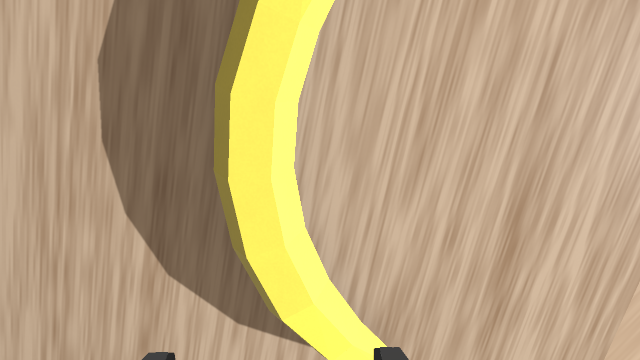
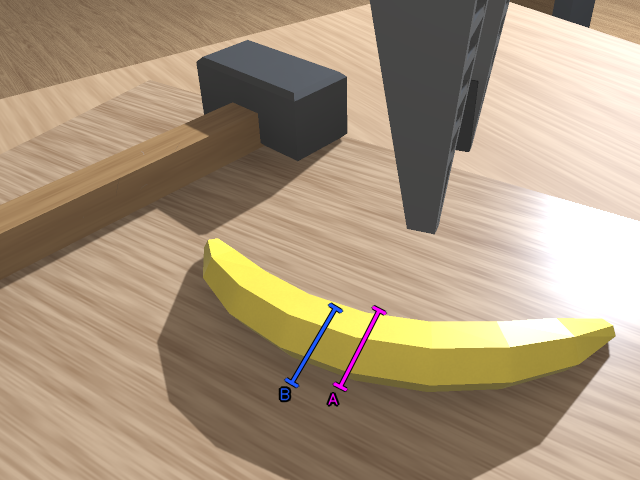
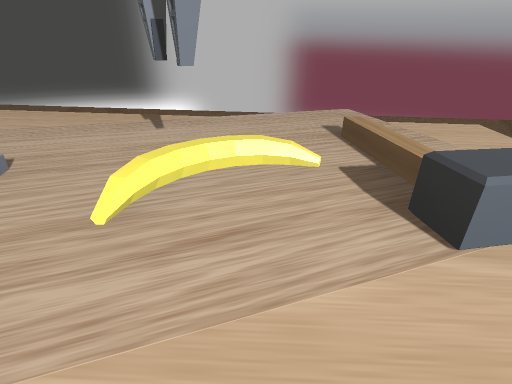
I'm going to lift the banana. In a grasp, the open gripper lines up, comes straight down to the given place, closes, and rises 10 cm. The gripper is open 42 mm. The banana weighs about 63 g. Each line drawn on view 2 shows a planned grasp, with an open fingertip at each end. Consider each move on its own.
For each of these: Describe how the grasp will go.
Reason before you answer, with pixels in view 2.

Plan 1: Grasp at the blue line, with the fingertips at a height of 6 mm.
Open fingertips: (291, 382) and (335, 308)
Way in: clear.
The fingers overlap it by 16 mm from their tips.
Width at the pads: 26 mm
Once gripped, the pads press on it head-on.
Weight: about 63 g
Center of mass: (369, 328), 20 mm horizontally from the middle of where it's gripped
The pads can hold that.
Answer: It's held firmly, and lifts cleanly.

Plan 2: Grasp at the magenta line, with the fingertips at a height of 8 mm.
Open fingertips: (340, 386) and (379, 310)
Way in: clear.
The fingers overlap it by 15 mm from their tips.
Width at the pads: 26 mm
Once gripped, the pads press on it head-on.
Weight: about 63 g
Center of mass: (369, 328), 11 mm horizontally from the middle of where it's gripped
The pads can hold that.
Answer: It's held firmly, and lifts cleanly.
